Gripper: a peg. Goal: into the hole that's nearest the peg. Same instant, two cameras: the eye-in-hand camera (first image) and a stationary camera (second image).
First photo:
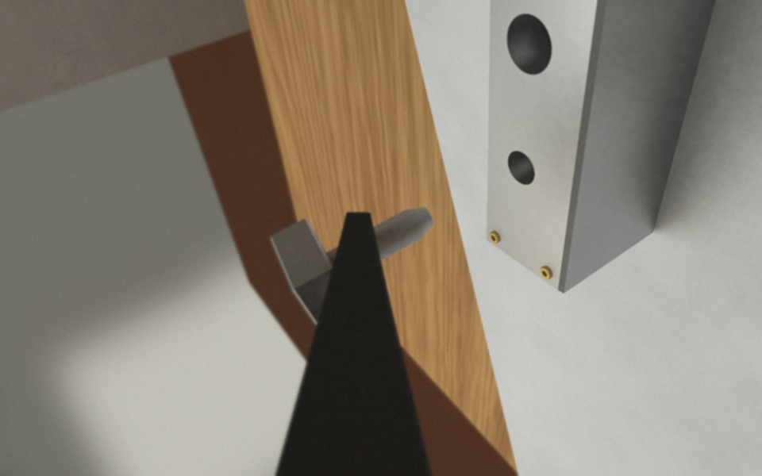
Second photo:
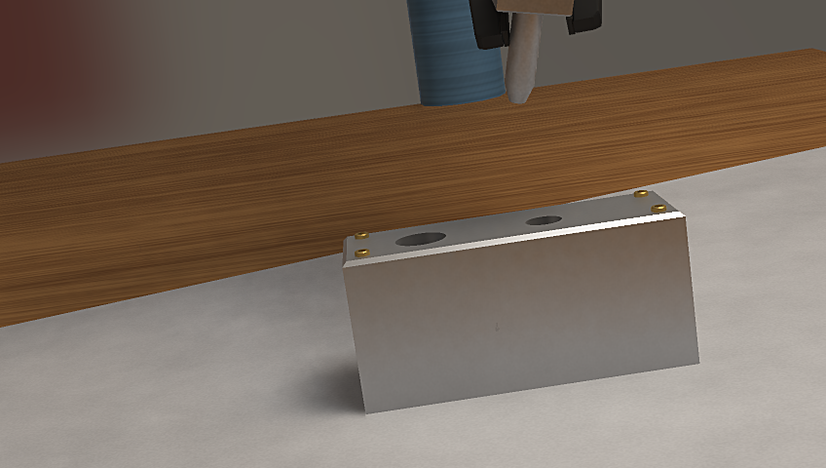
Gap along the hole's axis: 3.26 cm
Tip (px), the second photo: (517, 101)
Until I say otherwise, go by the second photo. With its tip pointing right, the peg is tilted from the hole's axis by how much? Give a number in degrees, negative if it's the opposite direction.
-13.6
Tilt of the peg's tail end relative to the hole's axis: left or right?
Right
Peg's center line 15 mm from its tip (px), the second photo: (523, 45)
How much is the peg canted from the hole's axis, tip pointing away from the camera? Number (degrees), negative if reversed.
10.6
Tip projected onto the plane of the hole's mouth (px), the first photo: (527, 162)
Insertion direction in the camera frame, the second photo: [0.14, 0.97, 0.22]
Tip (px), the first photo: (428, 215)
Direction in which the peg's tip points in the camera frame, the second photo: [-0.08, 0.91, 0.41]
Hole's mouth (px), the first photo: (520, 167)
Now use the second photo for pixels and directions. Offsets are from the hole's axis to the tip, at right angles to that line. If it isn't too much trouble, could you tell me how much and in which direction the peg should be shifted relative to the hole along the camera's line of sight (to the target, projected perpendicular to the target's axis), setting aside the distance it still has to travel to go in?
1.7 mm toward the camera
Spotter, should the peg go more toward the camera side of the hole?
Yes
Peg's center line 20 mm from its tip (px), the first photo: (355, 255)
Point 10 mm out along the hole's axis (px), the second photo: (539, 184)
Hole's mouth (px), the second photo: (543, 220)
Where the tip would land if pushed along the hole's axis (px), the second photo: (532, 220)
